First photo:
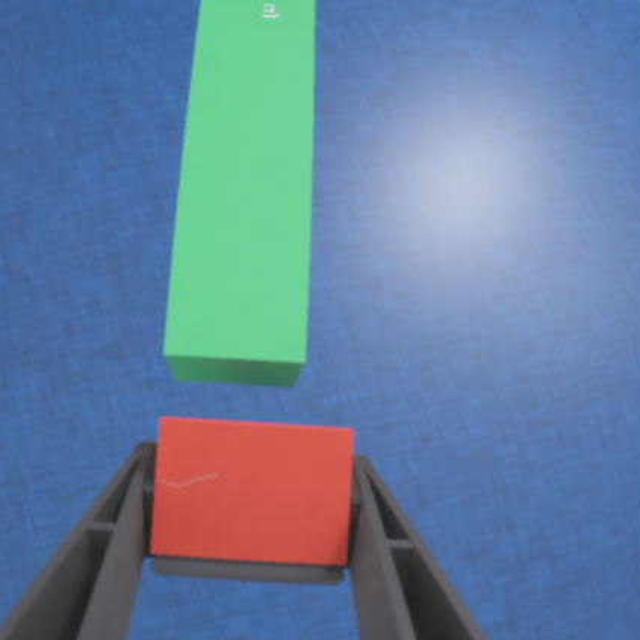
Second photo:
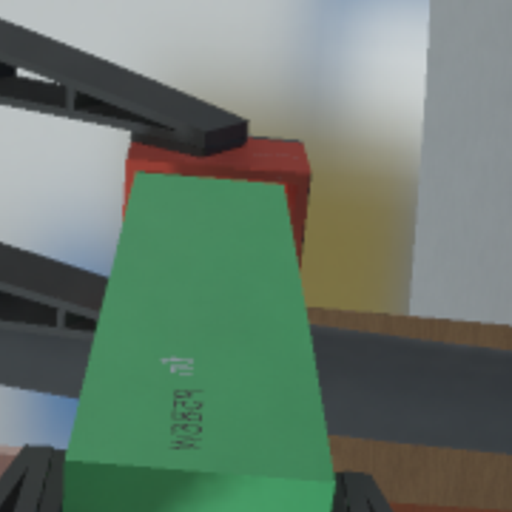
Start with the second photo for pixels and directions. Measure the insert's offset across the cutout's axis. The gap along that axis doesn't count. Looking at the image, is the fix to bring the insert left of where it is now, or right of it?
The fix is to bring it right.
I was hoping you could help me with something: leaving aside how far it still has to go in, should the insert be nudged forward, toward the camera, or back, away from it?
back
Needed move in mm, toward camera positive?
-4.3 mm
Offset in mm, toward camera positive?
4.3 mm
